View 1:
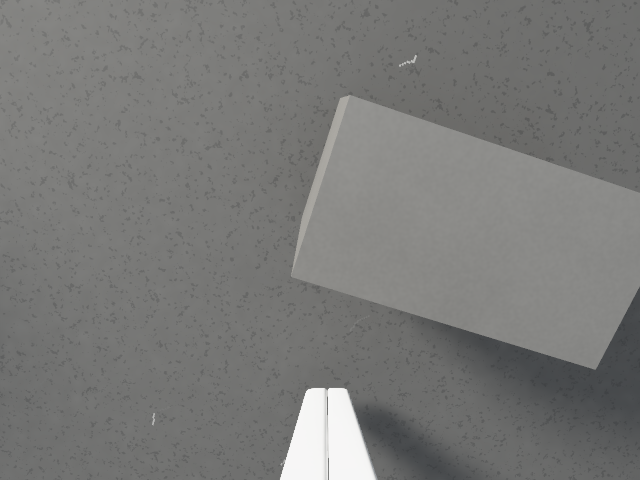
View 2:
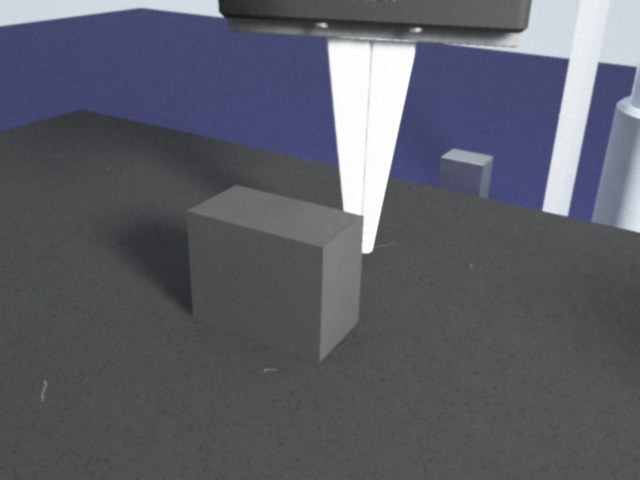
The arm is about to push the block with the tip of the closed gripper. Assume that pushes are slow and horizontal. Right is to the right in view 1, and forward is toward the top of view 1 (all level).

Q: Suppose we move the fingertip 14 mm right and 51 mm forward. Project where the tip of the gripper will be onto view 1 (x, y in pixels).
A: (388, 204)

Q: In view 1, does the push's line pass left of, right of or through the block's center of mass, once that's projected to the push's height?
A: Left of it

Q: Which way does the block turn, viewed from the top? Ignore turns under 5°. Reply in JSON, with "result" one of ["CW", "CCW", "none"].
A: {"result": "CW"}

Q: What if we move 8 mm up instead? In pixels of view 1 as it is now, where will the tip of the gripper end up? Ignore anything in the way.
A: (327, 413)
